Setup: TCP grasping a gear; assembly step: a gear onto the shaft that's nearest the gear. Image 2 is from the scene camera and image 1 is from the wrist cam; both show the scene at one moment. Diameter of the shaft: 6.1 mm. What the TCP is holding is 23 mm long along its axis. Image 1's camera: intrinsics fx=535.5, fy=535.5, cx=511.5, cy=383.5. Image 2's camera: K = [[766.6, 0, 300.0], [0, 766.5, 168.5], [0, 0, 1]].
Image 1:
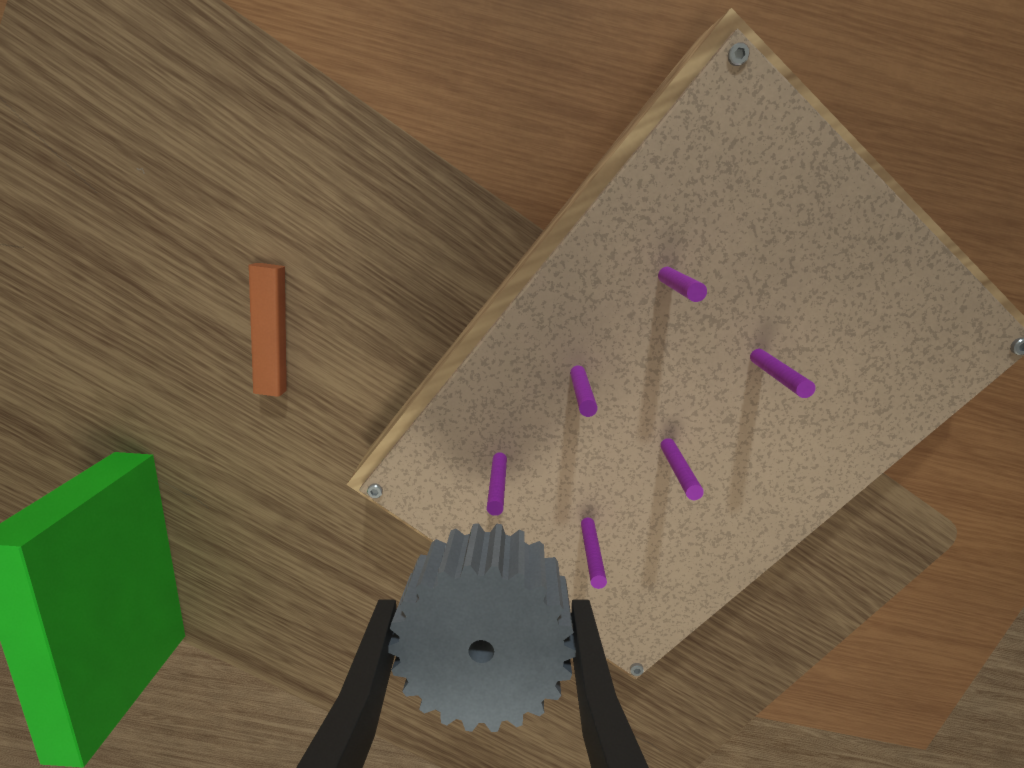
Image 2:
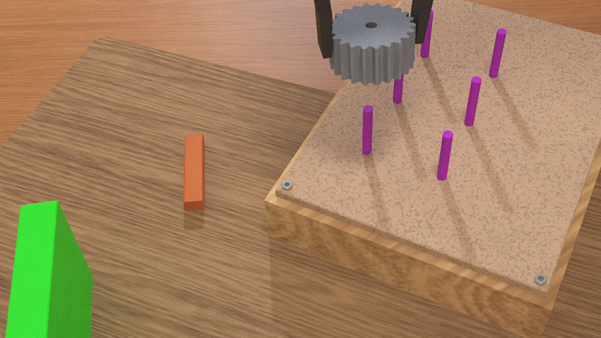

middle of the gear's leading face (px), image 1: (487, 598)
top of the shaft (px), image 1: (495, 508)
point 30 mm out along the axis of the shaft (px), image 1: (489, 562)
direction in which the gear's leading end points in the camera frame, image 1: [0.02, -0.19, 0.98]
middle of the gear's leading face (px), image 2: (371, 61)
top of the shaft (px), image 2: (368, 108)
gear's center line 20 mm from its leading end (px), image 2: (371, 29)
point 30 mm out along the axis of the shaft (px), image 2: (369, 70)
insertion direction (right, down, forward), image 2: [0.04, 0.65, 0.76]
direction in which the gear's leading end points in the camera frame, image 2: [0.08, 0.75, 0.66]
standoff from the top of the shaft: 40.6 mm
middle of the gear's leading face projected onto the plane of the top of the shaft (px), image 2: (370, 113)
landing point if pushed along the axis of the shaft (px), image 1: (495, 518)

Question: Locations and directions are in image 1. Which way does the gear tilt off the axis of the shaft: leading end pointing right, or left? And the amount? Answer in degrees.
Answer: right, 1 degree

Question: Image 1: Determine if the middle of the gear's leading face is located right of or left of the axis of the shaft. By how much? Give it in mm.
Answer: right, 0.4 mm

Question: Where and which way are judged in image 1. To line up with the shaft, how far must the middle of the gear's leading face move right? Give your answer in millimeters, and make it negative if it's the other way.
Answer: -0.4

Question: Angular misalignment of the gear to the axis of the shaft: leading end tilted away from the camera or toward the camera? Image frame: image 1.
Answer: away

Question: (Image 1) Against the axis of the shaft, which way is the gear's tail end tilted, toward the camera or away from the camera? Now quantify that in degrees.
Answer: toward, 8 degrees

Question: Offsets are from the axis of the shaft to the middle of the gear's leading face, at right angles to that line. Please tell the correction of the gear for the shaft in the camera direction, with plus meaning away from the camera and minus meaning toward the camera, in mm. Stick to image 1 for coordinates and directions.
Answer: -4.0 mm

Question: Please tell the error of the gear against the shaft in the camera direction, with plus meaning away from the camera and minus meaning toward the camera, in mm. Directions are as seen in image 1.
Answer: +4.0 mm
